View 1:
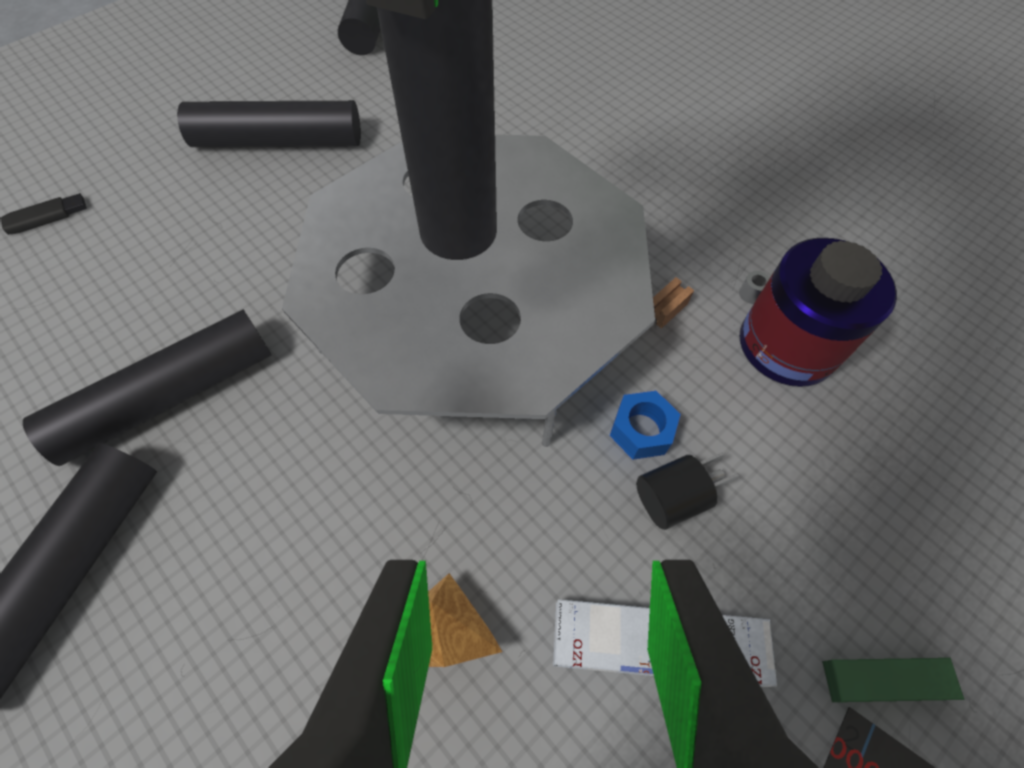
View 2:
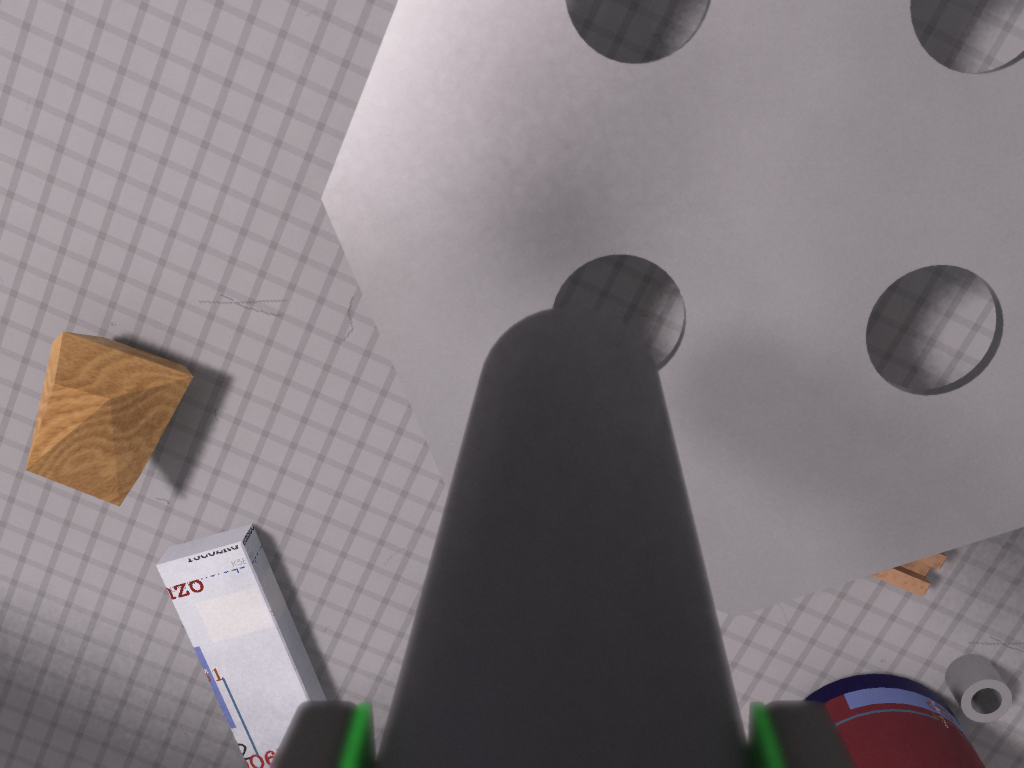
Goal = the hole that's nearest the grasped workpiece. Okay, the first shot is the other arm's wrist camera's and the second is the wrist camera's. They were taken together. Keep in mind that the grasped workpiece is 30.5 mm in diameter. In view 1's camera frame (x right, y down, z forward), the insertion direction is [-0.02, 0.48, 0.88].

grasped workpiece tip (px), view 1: (458, 229)
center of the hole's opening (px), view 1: (490, 318)
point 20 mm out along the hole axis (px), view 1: (489, 294)
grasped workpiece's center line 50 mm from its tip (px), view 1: (447, 122)
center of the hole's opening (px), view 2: (618, 320)
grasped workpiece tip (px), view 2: (569, 395)
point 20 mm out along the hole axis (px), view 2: (624, 344)
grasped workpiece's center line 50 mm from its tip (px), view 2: (567, 525)
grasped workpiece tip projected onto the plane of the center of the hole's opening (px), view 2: (563, 292)
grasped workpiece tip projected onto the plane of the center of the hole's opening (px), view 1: (467, 333)

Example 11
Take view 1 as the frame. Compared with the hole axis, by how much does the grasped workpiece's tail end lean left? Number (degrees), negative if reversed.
1

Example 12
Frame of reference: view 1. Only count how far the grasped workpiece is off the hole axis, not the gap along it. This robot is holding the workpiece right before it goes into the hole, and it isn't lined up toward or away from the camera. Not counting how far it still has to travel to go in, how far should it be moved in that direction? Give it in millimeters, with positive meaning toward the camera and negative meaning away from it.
-8.6 mm

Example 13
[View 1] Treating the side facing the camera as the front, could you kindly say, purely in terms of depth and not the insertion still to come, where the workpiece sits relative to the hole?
In front of it

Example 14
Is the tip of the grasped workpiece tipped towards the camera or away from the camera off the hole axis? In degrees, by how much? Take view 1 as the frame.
away, 1°

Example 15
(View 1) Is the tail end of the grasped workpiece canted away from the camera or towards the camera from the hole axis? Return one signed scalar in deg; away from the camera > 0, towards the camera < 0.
-1
